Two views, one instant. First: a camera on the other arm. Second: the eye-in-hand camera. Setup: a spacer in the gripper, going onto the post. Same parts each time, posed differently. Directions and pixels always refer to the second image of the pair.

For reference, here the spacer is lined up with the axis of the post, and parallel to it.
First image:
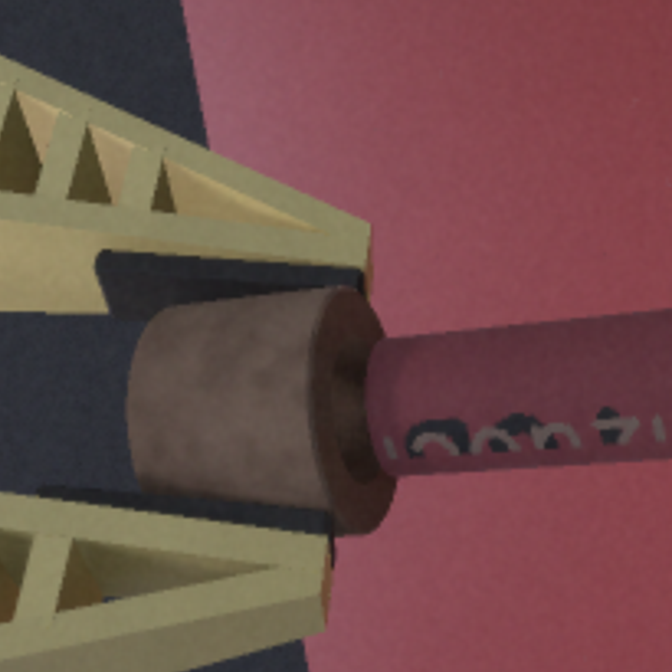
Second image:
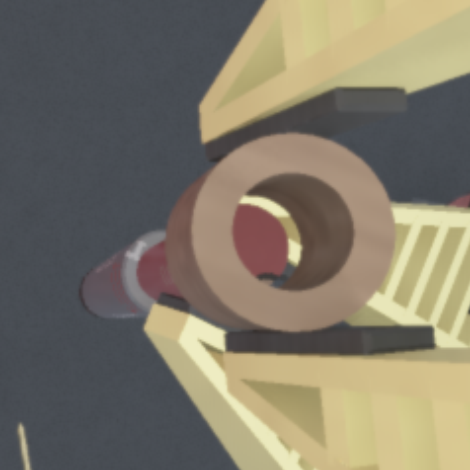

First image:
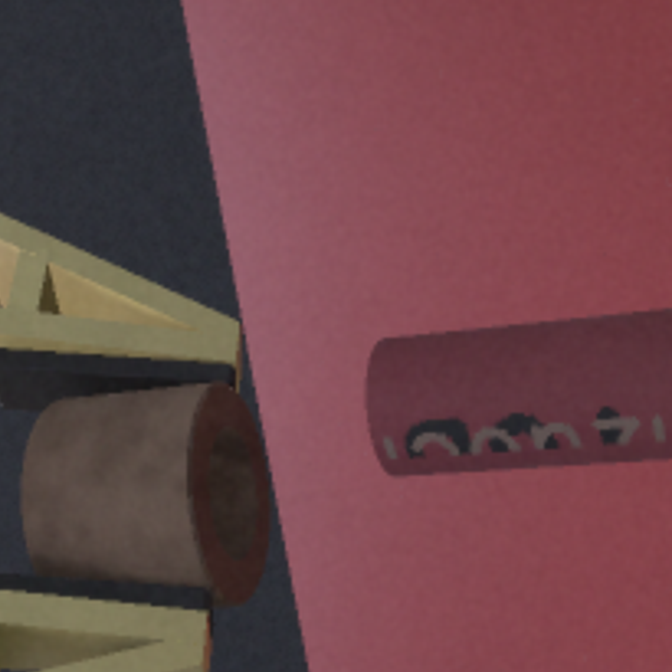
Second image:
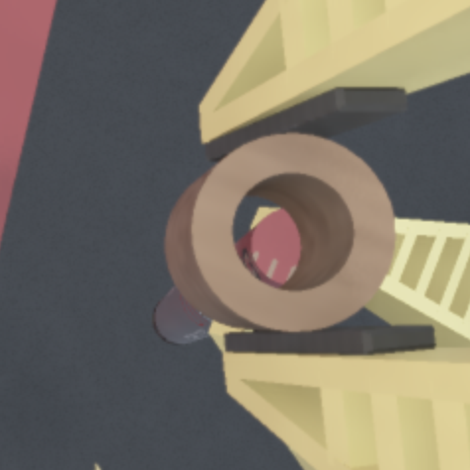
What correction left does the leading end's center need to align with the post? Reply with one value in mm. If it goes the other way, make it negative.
-8

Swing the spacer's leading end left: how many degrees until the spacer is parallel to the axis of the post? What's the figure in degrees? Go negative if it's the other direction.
-5

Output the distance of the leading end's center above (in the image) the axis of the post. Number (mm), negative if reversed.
-2
